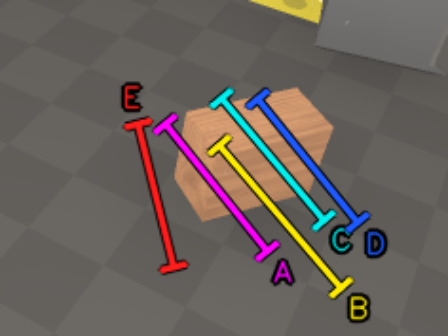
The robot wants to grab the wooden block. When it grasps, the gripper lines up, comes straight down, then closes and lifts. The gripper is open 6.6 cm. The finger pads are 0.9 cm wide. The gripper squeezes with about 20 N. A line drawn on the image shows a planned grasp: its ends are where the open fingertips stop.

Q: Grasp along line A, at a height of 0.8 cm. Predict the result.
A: It's held firmly, and lifts cleanly.
